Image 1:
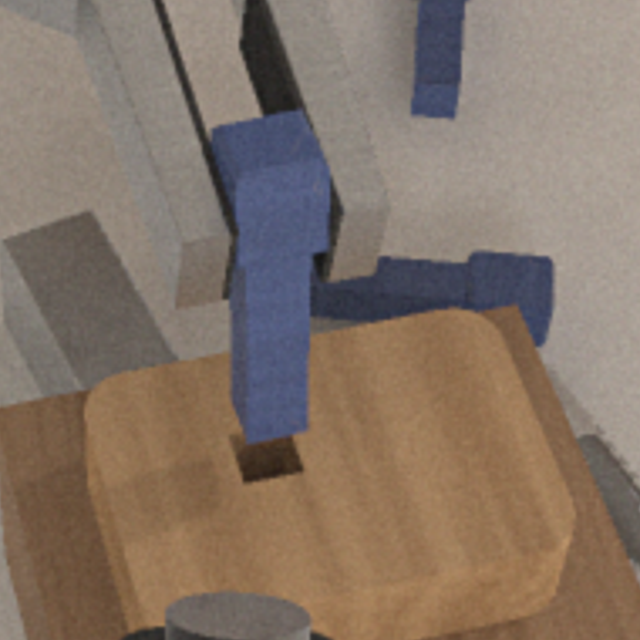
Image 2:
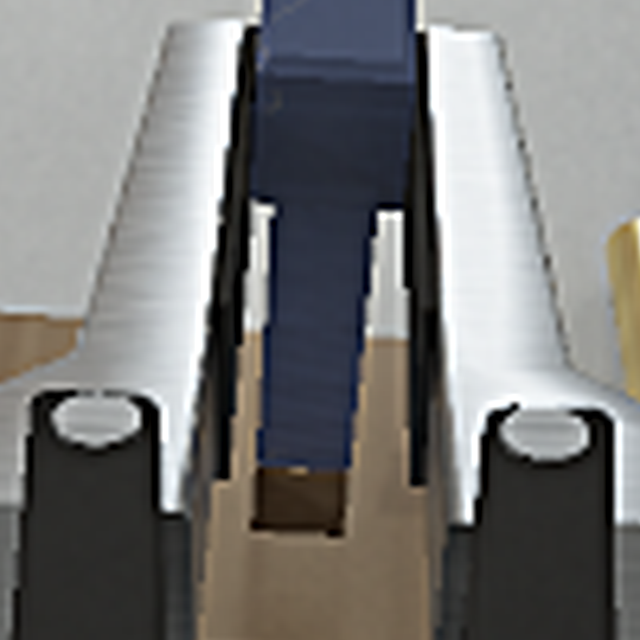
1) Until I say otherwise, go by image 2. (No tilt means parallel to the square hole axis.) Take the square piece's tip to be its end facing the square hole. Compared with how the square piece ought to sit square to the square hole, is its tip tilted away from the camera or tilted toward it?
Away from the camera

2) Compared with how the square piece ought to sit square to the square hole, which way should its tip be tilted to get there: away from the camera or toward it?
Toward it
